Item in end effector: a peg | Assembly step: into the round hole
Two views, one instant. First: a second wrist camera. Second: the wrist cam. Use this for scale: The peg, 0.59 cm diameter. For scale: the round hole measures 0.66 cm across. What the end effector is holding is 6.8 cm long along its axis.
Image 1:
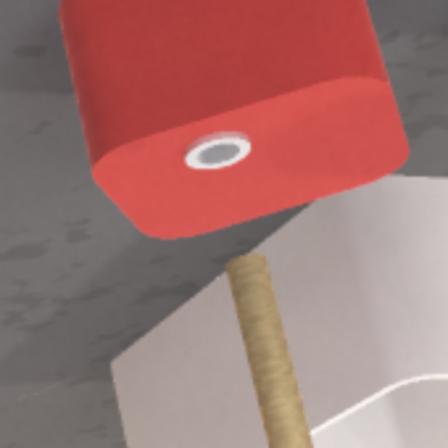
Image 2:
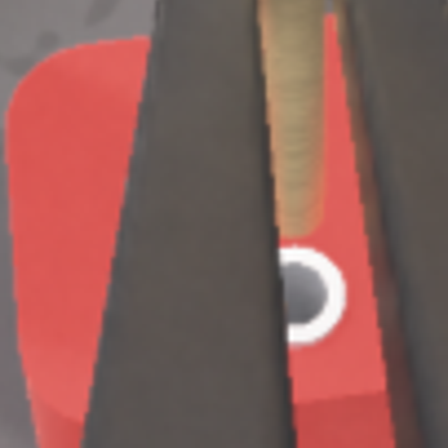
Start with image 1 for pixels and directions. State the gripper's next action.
It's lined up and straight, so push it straight in.

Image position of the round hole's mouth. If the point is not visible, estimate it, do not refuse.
(218, 154)

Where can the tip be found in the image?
(245, 262)

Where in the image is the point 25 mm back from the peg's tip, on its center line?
(286, 429)

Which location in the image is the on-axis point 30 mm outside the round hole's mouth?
(265, 345)

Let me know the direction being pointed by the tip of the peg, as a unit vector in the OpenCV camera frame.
[-0.23, -0.92, 0.31]

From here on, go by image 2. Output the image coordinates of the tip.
(292, 208)

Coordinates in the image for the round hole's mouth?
(294, 293)

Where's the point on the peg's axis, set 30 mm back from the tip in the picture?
(290, 30)

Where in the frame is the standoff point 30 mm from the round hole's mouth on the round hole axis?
(293, 135)

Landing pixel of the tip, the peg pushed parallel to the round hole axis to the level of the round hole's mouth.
(293, 296)

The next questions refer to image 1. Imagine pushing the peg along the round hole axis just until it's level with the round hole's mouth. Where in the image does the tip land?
(219, 153)
